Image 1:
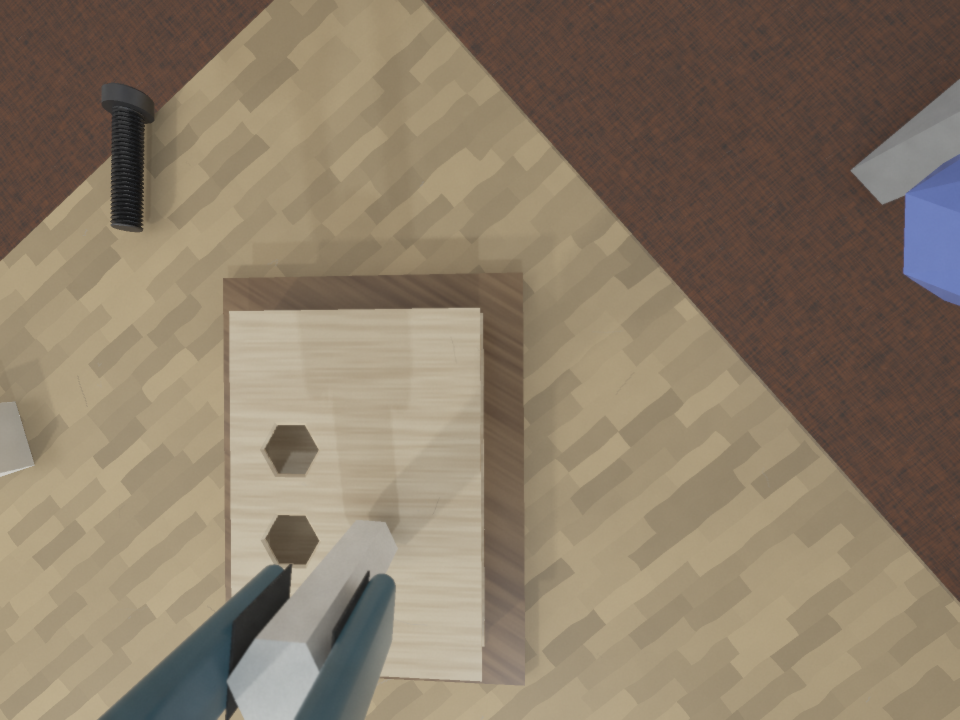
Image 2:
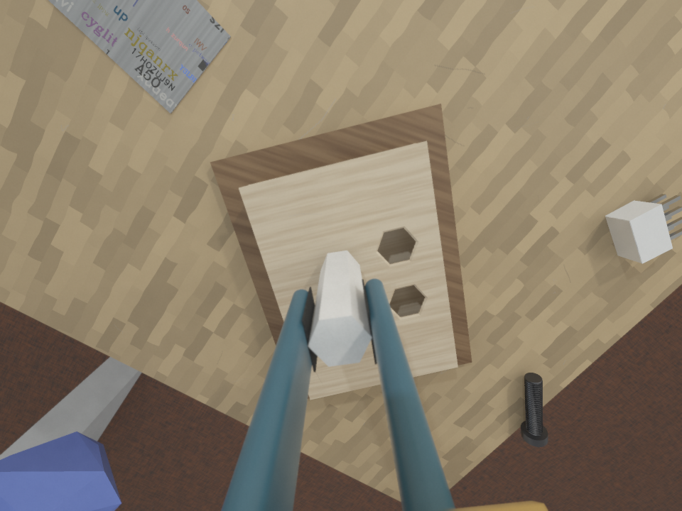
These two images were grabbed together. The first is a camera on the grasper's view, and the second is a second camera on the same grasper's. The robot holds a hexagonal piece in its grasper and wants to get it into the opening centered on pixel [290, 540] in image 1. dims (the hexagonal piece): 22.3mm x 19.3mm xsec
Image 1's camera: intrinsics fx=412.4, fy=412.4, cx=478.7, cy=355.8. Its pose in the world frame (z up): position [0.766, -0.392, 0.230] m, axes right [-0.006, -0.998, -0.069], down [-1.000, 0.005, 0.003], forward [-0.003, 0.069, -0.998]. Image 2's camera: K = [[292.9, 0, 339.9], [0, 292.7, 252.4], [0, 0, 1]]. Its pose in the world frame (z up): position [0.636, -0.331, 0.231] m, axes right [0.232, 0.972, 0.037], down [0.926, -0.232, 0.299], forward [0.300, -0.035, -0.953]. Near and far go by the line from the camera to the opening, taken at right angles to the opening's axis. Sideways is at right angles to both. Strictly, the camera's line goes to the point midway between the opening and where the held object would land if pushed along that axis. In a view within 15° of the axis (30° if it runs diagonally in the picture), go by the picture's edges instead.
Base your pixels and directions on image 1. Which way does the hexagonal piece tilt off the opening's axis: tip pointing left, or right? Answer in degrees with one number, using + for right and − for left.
-1

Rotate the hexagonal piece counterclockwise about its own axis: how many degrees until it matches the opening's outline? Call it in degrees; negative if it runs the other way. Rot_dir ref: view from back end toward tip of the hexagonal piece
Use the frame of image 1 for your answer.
4

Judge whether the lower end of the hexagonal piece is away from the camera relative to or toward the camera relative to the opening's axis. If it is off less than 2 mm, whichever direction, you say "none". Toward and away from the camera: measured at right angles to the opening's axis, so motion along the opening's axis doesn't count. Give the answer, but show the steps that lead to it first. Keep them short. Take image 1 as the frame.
Image 1: tip at x=369, y=546, opening at x=290, y=540
Image 2: tip at x=340, y=267, opening at x=397, y=246
Let g be the gap along the axis, d the offset away from image 1's camera, and s the offset to the right in image 1
s ≈ 23.8 mm
In image 1 it looks -18.5 mm out along the axis: 0.58 g + 0.81 d - 0.08 s = -18.5
In image 2 it looks -32.1 mm across the axis (right is positive): 0.94 d - 0.35 s = -32.1
Solving: g = 6.7 mm, d = -25.3 mm
So: toward

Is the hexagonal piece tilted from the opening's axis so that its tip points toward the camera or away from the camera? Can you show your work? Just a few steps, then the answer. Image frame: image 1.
Tip at x=369, y=546
50 mm back along its center line: x=312, y=631
If it were straight, that would be at x=304, y=634
The difference has a component of 7.9 px toward the camera
At about 3.67 px/mm, that's 7.9 / 3.67 = 2.2 mm
Its back end leans asin(2.2 / 50) = 3° that way, so its tip points away from the camera
So: away

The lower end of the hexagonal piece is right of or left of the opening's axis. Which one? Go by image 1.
right
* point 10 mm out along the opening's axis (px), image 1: x=277, y=552
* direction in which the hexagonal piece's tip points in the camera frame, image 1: [0.03, 0.02, 1.00]
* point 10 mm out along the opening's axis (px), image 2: x=401, y=252
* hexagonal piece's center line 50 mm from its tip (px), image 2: x=339, y=314
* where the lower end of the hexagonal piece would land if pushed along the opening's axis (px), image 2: x=339, y=263
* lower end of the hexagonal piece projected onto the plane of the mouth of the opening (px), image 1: x=374, y=538

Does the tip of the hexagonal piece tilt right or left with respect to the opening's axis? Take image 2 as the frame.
right

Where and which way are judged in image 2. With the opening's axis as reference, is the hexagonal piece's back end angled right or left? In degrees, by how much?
left, 3°
